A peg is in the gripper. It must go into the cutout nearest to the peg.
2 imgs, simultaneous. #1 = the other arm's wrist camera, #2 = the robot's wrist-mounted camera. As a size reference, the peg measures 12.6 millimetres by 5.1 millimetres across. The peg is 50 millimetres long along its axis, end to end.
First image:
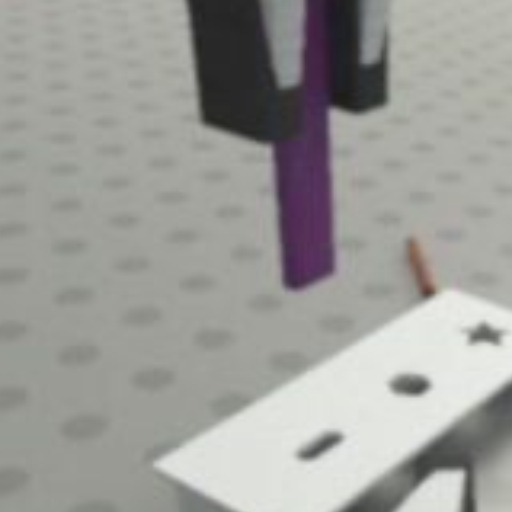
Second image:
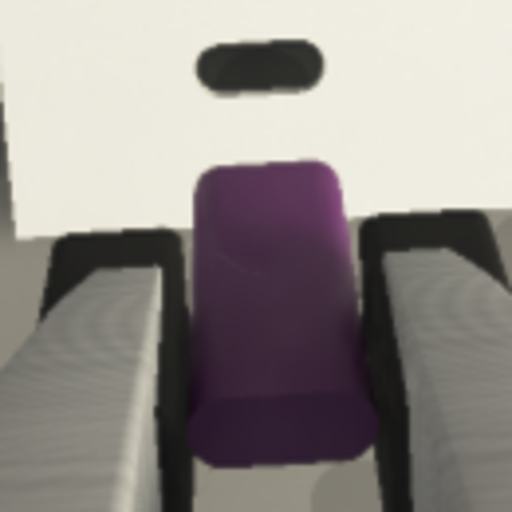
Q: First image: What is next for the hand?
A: It's lined up and straight, so push it straight in.
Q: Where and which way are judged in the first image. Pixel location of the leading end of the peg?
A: (309, 278)
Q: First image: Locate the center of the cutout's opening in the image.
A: (319, 445)
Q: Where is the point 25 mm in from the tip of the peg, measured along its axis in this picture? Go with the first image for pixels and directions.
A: (301, 149)
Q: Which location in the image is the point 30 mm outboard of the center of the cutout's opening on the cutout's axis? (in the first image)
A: (313, 322)
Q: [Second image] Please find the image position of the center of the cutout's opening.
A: (259, 68)
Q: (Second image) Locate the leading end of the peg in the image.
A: (267, 190)
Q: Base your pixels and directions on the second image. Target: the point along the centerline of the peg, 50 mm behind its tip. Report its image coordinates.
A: (282, 428)
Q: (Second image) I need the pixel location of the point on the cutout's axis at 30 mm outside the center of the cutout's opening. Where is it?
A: (265, 159)
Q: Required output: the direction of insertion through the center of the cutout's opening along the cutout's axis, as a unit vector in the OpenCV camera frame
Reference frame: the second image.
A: [-0.01, -0.33, 0.94]
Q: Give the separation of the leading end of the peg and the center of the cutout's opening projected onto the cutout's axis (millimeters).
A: 39.7 mm
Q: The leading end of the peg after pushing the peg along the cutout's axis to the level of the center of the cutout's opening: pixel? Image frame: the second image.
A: (259, 65)
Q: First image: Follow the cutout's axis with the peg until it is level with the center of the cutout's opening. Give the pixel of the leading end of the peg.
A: (318, 444)
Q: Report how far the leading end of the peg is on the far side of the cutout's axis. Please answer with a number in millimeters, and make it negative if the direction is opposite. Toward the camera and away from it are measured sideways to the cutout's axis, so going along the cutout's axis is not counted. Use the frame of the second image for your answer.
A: -0.3
